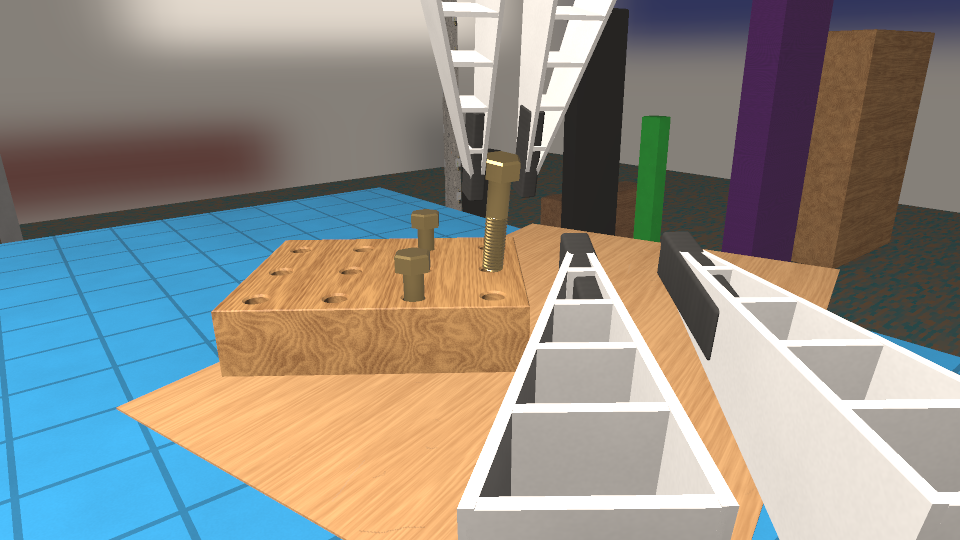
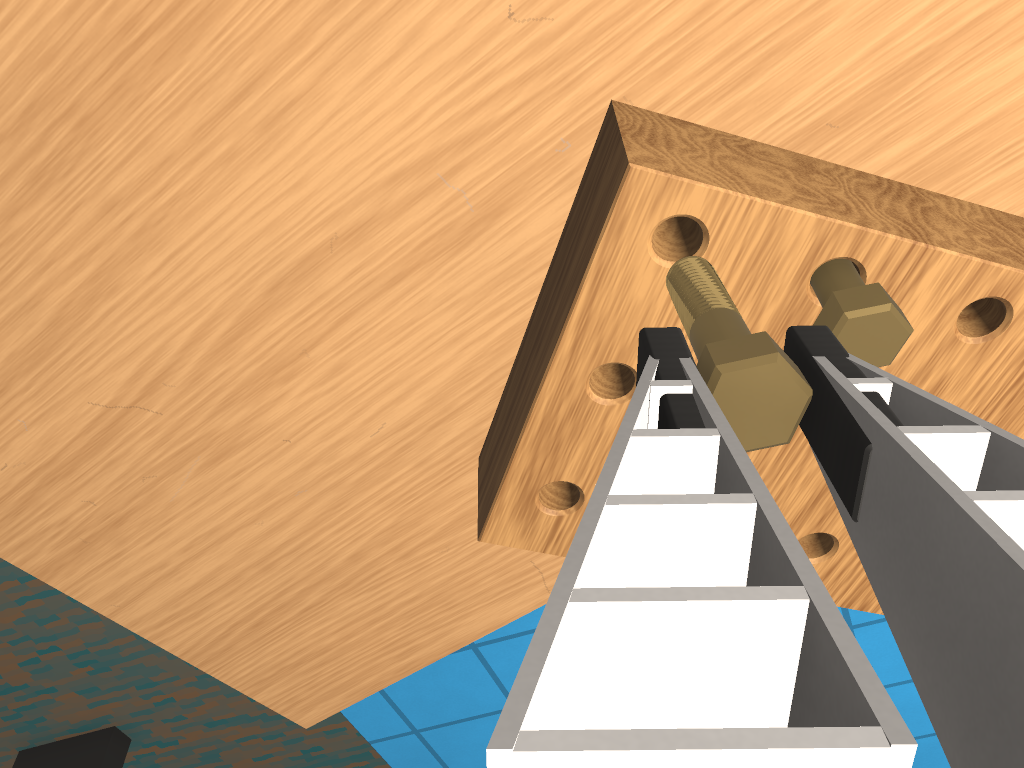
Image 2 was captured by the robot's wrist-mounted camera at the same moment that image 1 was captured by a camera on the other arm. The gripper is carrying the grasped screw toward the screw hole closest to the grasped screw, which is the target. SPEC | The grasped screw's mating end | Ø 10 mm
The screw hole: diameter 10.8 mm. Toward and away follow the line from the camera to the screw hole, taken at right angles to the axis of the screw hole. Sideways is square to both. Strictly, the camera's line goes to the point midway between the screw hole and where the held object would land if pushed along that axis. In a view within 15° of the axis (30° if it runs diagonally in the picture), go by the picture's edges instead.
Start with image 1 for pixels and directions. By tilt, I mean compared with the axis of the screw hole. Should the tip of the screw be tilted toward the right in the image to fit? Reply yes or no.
yes

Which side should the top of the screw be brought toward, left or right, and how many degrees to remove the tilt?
Left, 4.5°

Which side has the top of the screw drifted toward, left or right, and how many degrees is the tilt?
Right, 4.5°

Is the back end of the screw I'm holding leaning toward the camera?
Yes.
